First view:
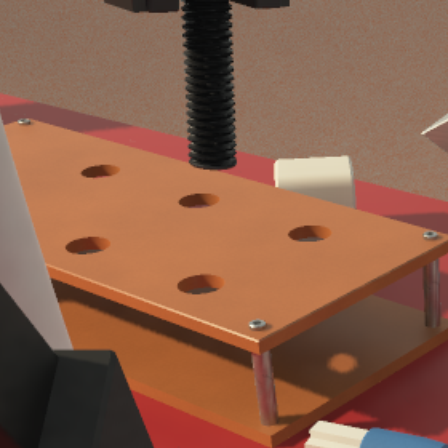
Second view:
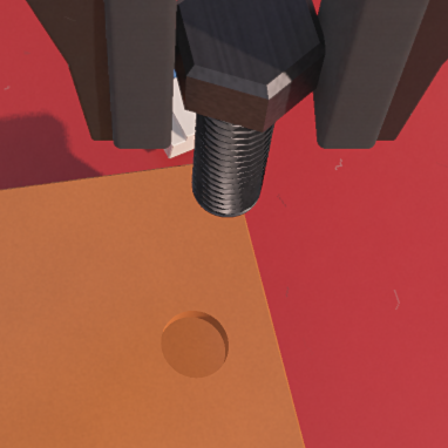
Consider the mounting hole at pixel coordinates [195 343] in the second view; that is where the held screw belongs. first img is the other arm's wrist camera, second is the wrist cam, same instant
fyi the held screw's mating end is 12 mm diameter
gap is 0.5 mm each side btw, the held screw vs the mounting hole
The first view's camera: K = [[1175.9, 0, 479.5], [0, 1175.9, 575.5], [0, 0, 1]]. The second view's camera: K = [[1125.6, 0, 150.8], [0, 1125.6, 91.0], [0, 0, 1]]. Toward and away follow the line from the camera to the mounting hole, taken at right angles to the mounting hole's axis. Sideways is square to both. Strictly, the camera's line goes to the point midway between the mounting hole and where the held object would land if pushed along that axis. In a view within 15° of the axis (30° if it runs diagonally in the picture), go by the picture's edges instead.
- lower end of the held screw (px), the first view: (212, 164)
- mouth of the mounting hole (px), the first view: (201, 284)
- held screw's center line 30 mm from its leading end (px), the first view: (207, 32)
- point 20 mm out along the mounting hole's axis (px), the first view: (189, 212)
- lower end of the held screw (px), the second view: (226, 186)
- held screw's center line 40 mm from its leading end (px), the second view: (243, 61)
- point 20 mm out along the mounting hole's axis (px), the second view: (212, 309)
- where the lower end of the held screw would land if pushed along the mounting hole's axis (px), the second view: (193, 265)
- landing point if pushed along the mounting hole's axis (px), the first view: (232, 301)
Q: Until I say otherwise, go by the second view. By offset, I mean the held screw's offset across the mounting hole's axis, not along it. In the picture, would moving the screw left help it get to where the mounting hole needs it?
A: No
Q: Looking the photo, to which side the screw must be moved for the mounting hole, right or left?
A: Right
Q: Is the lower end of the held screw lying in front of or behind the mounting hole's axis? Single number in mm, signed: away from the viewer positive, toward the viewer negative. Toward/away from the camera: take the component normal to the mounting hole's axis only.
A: 14.2
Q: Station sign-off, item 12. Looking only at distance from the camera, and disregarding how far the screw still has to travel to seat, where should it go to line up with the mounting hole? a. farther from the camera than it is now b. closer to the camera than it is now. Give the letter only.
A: b
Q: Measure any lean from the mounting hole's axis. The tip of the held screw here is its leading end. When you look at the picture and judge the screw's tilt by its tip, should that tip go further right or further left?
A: The tip should go further left.
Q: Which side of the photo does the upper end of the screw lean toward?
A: The left.
